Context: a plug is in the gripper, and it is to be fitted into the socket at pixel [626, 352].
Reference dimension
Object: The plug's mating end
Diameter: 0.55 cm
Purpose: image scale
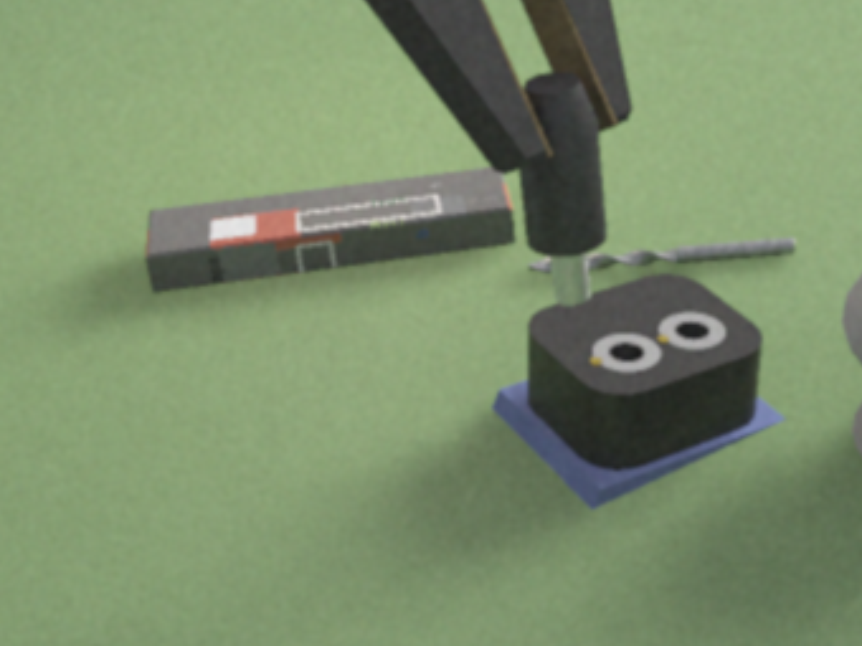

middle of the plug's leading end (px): (572, 300)
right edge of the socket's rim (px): (645, 353)
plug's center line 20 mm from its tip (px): (561, 183)
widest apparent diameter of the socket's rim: 37 px
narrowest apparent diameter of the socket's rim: 20 px
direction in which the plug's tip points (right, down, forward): [0.05, 0.88, 0.47]
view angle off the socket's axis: 57°
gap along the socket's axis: 14.1 mm
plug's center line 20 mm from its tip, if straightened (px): (575, 183)
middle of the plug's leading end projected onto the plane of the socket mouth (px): (570, 377)

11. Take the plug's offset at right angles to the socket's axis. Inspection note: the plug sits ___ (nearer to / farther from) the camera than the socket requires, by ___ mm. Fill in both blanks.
Nearer to, 7.5 mm

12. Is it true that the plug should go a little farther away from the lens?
Yes

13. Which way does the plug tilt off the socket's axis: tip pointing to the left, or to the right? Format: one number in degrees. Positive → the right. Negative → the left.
6

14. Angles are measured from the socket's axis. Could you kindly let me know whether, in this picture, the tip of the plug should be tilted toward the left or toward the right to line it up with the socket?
The tip should be tilted toward the left.

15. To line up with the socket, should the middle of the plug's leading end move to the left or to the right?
right
